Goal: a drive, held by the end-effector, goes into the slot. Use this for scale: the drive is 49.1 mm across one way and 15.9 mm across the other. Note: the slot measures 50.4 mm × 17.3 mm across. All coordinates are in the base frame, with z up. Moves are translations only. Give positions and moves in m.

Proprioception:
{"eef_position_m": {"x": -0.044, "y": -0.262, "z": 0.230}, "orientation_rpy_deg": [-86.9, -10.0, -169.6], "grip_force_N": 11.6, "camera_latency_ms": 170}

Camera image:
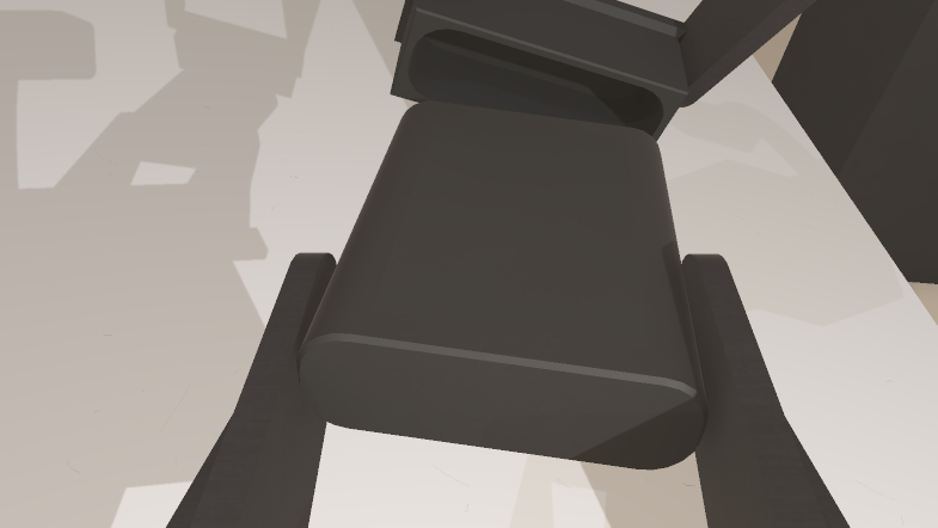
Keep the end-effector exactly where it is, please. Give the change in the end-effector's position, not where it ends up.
{"x": 0.000, "y": 0.000, "z": 0.000}
